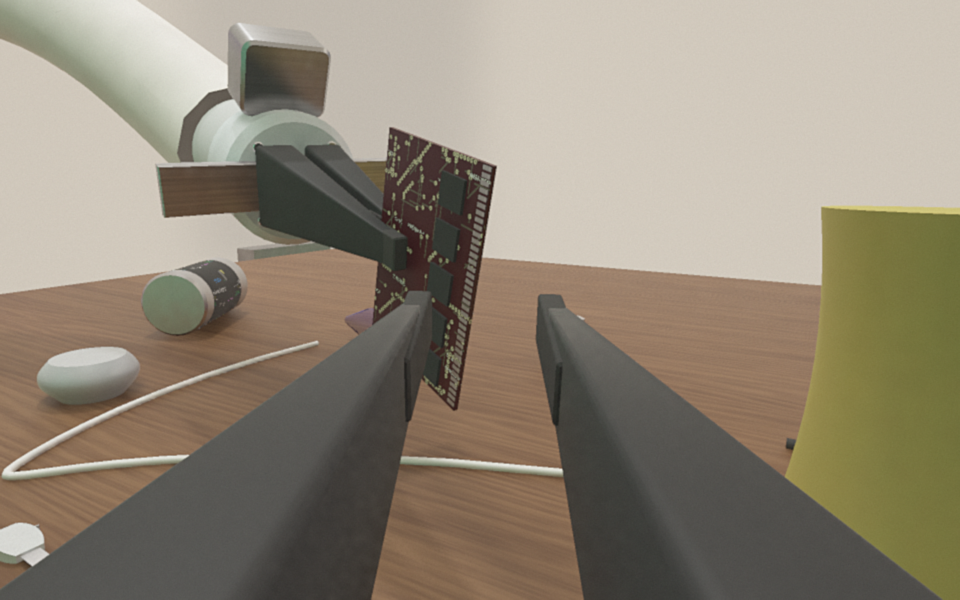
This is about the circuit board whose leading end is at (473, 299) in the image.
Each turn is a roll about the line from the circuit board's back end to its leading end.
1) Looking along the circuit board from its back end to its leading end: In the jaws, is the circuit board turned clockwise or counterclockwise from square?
Counterclockwise

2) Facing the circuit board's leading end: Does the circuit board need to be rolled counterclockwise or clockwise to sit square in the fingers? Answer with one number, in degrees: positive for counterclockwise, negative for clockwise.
3

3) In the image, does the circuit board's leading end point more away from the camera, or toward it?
Toward

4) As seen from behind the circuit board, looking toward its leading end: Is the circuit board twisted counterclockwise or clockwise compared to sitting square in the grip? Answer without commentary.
Counterclockwise
